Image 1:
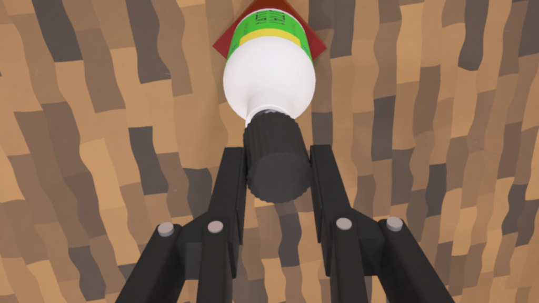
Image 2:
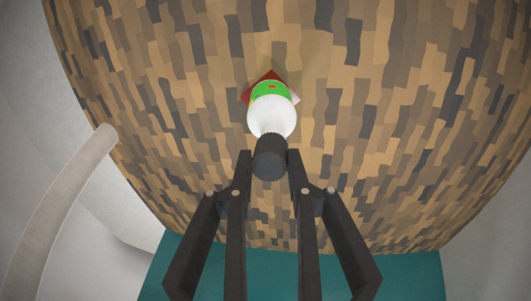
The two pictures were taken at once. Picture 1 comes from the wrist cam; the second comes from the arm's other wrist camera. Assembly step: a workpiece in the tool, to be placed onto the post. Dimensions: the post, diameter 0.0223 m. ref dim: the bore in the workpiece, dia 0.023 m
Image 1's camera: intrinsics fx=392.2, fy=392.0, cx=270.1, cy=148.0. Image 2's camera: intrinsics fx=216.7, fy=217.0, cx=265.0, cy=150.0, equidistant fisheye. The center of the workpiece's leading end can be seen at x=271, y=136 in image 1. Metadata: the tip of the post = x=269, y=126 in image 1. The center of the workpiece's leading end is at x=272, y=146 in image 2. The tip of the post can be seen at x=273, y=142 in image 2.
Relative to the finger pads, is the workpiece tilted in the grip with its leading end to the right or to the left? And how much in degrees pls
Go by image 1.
6° left
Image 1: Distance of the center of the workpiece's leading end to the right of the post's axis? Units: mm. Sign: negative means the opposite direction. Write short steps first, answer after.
Leading end at x=271, y=136, post at x=269, y=126
Gap along the axis ≈ 7.5 mm
Pushed straight on, it lands at x=271, y=128
Its miss has a component of 2.8 px to the right
Scale that way ≈ 2.12 px/mm
Offset = 2.8 / 2.12 = 1.3 mm
So: +1.3
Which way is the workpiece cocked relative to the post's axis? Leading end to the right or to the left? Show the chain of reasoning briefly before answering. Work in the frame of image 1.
Leading end at x=271, y=136
20 mm back along its center line: x=277, y=163
If it were straight, that would be at x=272, y=162
The difference has a component of 4.9 px to the right
At about 2.41 px/mm, that's 4.9 / 2.41 = 2.0 mm
Its tail end leans asin(2.0 / 20) = 6° that way, so its leading end points to the left
So: Left
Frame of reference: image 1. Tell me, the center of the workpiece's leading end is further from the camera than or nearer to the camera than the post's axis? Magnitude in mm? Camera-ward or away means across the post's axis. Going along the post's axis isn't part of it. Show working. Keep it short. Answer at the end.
Image 1: leading end at x=271, y=136, post at x=269, y=126
Image 2: leading end at x=272, y=146, post at x=273, y=142
Let g be the gap along the axis, d the offset away from image 1's camera, and s the offset to the right in image 1
s ≈ 1.3 mm
In image 1 it looks 4.9 mm out along the axis: 0.51 g + 0.86 d - 0.01 s = 4.9
In image 2 it looks 2.9 mm out along the axis: 0.53 g - 0.85 d - 0.06 s = 2.9
Solving: g = 7.6 mm, d = 1.2 mm
So: 1.2 mm further
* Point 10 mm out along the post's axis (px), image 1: x=269, y=137
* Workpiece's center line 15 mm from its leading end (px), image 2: x=270, y=156
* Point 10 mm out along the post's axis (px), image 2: x=273, y=149
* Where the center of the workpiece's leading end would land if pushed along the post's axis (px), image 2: x=271, y=141
